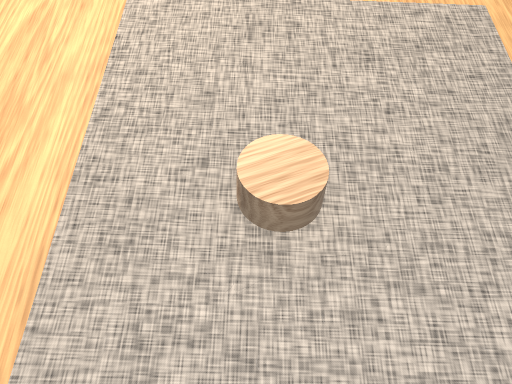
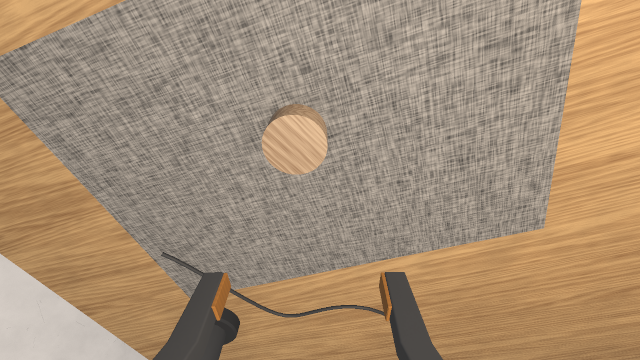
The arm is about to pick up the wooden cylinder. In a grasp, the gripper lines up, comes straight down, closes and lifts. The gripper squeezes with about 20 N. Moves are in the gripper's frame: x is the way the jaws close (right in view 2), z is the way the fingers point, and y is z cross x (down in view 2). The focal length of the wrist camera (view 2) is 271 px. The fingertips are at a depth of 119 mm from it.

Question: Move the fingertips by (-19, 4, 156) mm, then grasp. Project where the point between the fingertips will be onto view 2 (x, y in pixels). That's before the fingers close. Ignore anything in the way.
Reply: (294, 140)

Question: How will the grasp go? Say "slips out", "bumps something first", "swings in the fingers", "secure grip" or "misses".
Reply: secure grip
